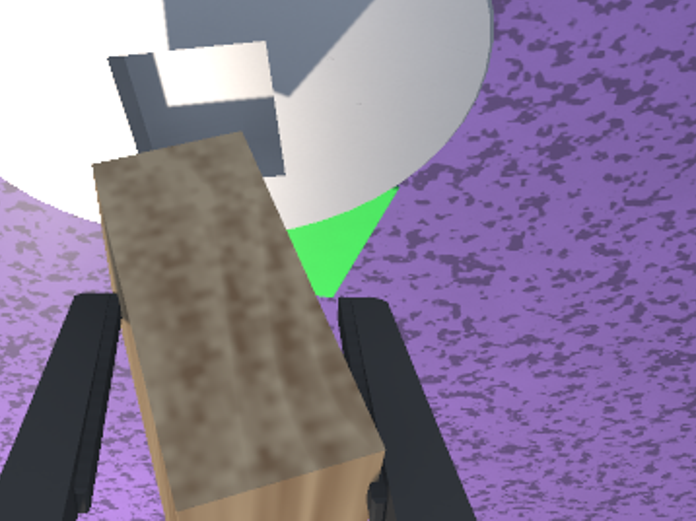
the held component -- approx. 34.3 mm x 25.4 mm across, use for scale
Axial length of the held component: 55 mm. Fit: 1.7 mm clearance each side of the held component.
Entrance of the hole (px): x=201, y=120
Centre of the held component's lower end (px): x=172, y=214
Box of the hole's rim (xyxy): [106, 40, 285, 186]
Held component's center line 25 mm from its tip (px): x=212, y=336
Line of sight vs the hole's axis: 48°
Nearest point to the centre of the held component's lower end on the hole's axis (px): x=198, y=209
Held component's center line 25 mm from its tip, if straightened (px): x=164, y=347
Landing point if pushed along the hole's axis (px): x=178, y=125
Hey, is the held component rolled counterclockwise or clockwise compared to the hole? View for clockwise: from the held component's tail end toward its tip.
Clockwise
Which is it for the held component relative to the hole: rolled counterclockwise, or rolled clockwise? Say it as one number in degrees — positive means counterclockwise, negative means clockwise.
-8
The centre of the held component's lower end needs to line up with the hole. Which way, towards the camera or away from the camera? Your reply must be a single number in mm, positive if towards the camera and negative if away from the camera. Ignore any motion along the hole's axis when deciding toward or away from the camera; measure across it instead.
1.8
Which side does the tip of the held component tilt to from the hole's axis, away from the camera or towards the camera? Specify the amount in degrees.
5° away
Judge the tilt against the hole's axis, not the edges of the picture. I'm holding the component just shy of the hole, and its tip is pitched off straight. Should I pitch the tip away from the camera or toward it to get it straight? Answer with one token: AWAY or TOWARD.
TOWARD
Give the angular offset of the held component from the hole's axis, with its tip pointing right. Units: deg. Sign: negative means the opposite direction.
-17
